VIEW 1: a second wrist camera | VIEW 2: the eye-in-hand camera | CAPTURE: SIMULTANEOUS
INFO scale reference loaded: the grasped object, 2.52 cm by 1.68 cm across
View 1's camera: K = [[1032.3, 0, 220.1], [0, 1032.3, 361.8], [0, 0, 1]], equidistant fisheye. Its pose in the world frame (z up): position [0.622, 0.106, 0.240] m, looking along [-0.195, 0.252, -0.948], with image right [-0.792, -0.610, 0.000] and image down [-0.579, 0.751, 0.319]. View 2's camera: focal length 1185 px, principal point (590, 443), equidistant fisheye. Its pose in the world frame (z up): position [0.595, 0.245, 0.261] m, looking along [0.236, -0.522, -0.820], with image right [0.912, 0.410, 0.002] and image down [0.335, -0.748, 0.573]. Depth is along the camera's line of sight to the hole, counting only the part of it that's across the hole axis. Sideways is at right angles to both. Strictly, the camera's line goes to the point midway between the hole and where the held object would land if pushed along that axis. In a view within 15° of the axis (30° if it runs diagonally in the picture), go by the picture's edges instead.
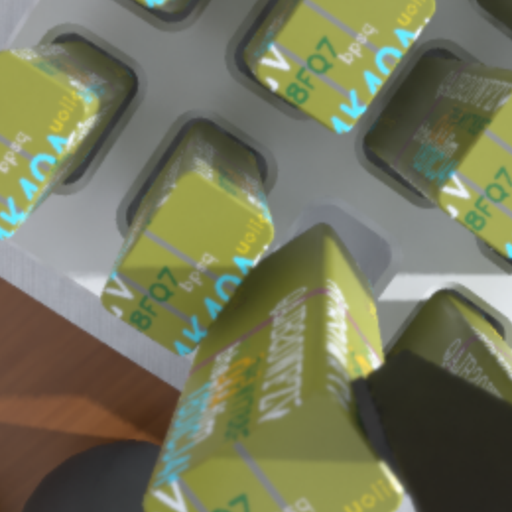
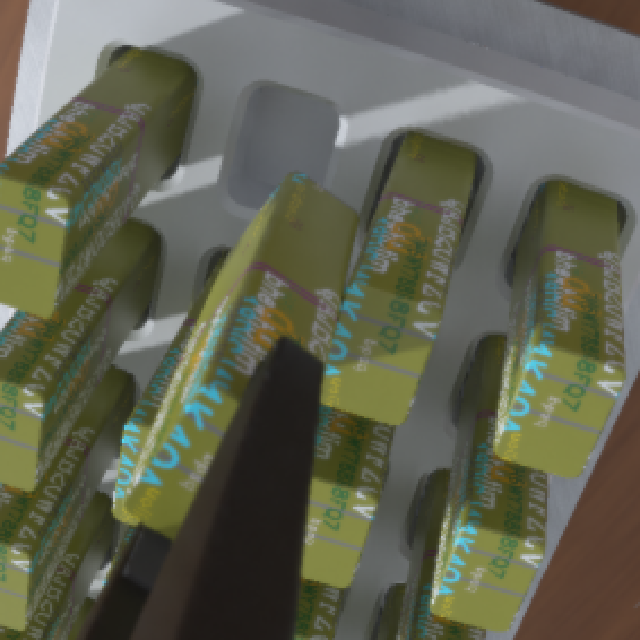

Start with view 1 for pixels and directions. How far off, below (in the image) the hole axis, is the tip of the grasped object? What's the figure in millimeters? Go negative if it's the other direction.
-6.0
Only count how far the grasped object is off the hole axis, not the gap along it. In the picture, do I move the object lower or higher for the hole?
Move it lower in the picture.
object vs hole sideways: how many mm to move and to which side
8.6 mm, right
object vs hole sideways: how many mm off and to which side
8.6 mm, left
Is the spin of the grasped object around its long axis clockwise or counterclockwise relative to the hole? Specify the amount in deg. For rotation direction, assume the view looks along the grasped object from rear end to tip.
clockwise, 20 deg
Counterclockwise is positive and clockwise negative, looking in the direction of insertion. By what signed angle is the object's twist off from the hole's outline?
-20°
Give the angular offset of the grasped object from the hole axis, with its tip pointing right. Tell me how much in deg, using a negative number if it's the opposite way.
+6
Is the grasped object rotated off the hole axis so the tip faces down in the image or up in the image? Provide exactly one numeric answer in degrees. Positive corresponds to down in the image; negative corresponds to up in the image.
-1
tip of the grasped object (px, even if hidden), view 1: (294, 292)
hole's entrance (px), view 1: (323, 279)
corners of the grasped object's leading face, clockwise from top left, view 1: (215, 293), (325, 220), (374, 291), (264, 361)
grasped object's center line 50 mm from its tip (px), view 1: (283, 393)
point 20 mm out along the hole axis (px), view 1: (332, 304)
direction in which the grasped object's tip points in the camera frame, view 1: [0.10, -0.34, 0.94]
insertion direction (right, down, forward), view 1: [0.00, -0.32, 0.95]
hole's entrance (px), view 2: (280, 158)
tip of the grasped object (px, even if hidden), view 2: (291, 239)
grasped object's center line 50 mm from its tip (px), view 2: (249, 363)
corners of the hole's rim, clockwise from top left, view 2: (250, 83), (343, 112), (309, 230), (220, 203)
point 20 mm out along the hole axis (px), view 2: (257, 194)
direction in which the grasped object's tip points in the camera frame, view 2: [-0.09, -0.53, 0.84]
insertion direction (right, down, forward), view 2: [0.00, -0.57, 0.82]
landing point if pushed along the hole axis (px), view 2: (325, 173)
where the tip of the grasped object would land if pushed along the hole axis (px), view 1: (283, 252)
